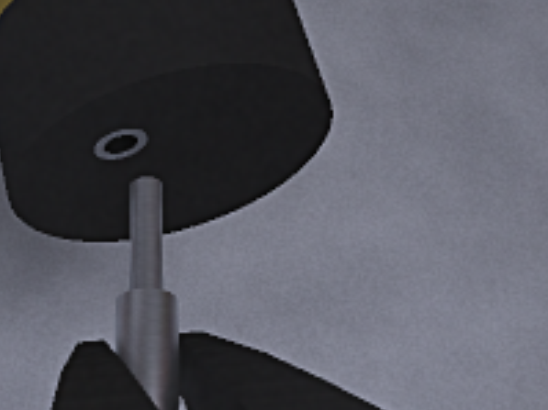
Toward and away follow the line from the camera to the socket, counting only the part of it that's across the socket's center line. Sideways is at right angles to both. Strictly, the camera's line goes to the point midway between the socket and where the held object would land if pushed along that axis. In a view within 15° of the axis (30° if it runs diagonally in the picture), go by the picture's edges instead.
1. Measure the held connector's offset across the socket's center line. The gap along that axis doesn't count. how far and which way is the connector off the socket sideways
2 mm right

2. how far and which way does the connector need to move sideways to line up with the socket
2 mm left

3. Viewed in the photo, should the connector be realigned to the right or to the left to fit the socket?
Left

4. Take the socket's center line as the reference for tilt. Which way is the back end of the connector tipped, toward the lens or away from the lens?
Toward the lens

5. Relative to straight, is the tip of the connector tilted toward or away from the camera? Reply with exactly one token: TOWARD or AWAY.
AWAY

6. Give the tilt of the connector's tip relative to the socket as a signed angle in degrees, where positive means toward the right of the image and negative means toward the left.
+12°

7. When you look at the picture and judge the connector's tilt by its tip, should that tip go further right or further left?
The tip should go further left.

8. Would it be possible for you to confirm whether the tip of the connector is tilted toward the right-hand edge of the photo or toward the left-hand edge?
It is tilted toward the right-hand edge.

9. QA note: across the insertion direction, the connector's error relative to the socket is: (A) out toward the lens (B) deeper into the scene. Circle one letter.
A

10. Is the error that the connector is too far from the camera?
No
